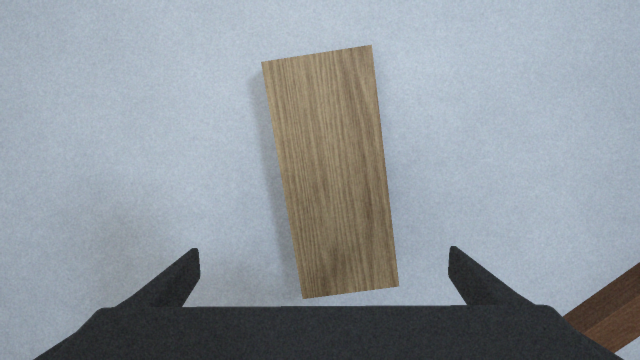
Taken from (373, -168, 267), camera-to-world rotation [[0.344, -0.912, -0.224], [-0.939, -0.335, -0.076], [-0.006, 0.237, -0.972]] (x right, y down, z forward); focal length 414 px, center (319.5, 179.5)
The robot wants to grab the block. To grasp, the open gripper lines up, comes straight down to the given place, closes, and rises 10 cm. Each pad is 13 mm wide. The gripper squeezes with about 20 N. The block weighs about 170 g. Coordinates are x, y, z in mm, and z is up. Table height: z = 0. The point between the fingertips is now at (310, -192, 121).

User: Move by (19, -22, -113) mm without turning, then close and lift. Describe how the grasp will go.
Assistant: A finger hits the block on the way in.

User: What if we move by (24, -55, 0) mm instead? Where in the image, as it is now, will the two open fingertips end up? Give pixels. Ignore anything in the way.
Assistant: (356, 254) and (608, 252)

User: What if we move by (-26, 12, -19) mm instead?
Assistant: (169, 287) and (385, 286)
